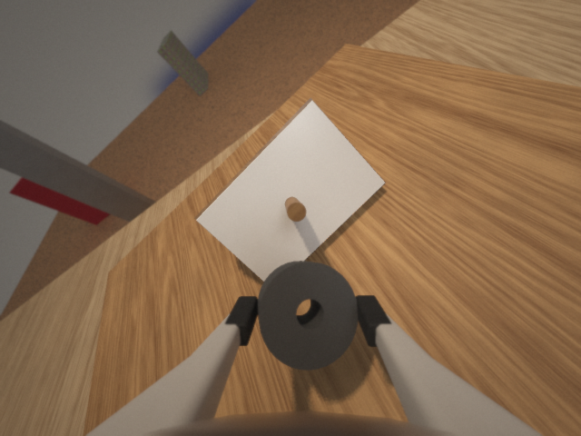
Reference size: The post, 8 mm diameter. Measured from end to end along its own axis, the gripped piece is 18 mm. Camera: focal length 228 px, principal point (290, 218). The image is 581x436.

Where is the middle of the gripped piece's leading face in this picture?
(299, 303)
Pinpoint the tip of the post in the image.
(296, 212)
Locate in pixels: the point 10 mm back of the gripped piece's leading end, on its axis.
(304, 308)
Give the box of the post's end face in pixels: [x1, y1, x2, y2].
[287, 202, 306, 221]
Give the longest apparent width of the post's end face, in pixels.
19
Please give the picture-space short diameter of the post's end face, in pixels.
19
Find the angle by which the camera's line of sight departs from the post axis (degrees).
9
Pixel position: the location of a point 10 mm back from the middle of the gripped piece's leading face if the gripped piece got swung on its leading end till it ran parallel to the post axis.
(301, 317)
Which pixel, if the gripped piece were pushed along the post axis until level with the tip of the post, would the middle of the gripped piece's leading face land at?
(298, 296)
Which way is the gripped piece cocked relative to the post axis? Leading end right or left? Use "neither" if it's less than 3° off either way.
left
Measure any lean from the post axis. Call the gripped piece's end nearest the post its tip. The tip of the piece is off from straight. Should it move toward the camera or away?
toward
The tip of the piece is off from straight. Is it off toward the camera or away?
away
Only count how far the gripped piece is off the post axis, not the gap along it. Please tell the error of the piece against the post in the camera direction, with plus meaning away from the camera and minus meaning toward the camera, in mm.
+36 mm
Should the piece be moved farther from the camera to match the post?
No
